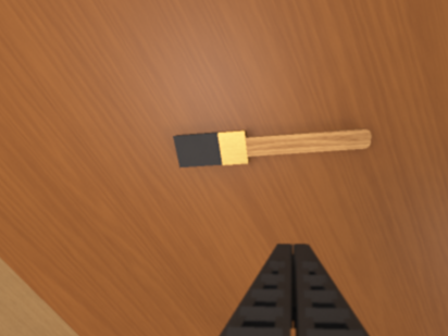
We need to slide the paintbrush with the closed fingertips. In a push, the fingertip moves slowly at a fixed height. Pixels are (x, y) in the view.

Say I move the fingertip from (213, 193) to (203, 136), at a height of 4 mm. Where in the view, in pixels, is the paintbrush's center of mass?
(259, 145)

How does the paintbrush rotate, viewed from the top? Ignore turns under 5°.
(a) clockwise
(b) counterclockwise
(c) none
a
